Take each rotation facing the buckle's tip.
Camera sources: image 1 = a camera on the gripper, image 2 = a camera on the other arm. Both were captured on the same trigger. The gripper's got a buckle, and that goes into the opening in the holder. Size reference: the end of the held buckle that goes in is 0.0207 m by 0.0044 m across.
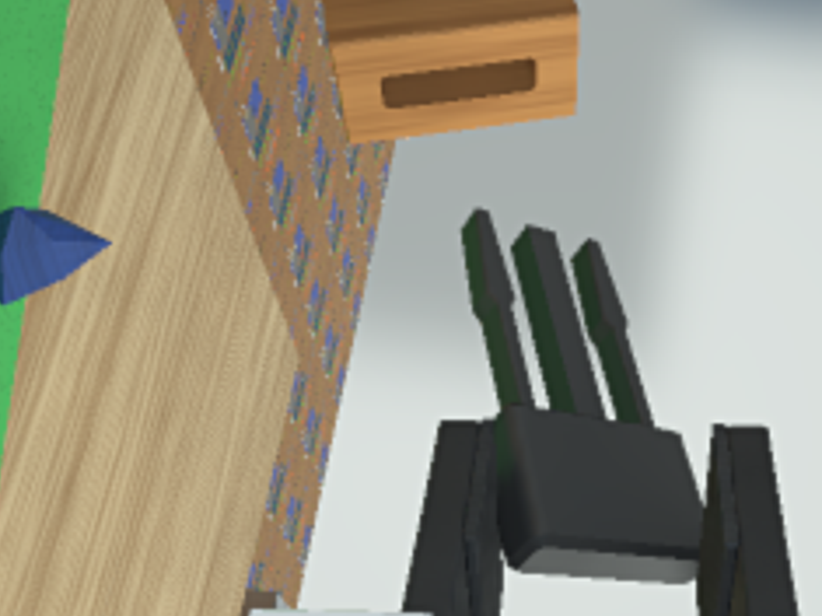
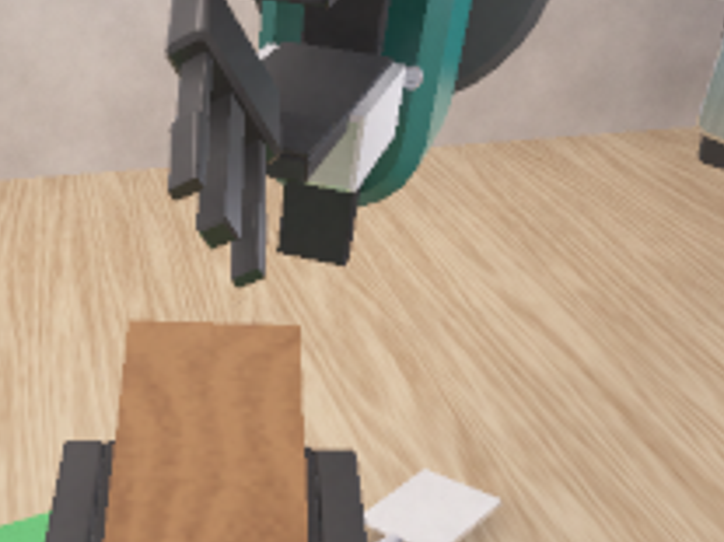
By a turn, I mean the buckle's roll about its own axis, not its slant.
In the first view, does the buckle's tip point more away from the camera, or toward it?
Away

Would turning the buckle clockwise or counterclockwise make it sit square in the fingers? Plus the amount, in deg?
Clockwise, 33 deg
